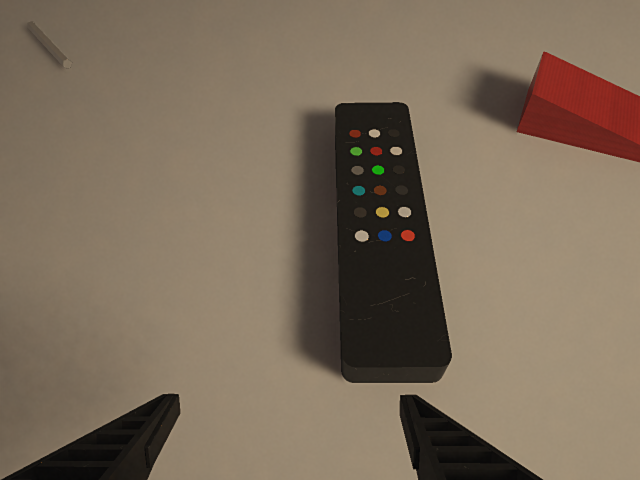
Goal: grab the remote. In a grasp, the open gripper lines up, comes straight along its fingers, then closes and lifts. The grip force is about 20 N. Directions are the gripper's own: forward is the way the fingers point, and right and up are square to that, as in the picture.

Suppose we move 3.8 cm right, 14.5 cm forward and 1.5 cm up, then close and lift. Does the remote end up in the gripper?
Yes.

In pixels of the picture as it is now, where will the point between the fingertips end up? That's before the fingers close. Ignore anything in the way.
(380, 227)

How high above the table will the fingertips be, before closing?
1.4 cm

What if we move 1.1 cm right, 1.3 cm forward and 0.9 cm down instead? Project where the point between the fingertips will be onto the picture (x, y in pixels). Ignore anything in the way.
(332, 405)

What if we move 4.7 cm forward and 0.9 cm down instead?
(300, 351)

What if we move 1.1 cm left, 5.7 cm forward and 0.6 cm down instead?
(272, 330)

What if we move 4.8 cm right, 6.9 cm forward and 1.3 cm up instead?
(427, 271)
